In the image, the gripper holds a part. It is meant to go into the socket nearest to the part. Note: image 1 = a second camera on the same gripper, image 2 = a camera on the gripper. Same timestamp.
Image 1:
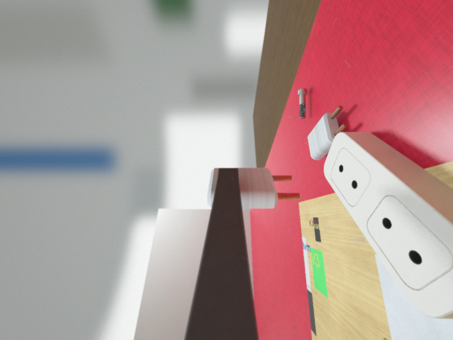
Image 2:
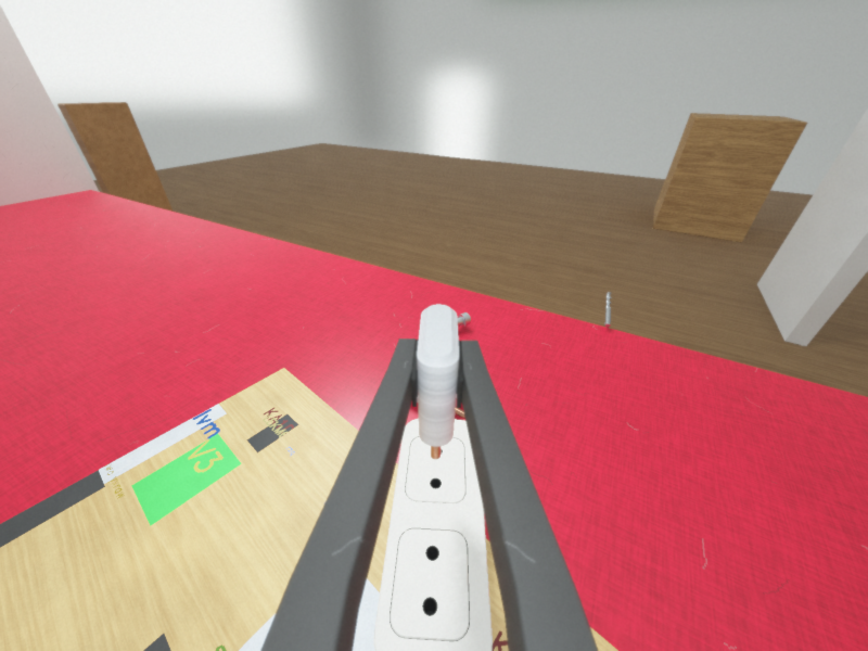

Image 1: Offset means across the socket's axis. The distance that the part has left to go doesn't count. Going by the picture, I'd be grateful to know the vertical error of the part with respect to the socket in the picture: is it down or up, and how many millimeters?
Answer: Down, 8 mm
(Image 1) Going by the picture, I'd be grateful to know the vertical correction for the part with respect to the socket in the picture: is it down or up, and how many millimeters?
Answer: Up, 8 mm
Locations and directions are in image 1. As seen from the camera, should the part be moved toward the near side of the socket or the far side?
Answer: far
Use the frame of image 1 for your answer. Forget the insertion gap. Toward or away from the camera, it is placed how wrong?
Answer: Too much toward the camera
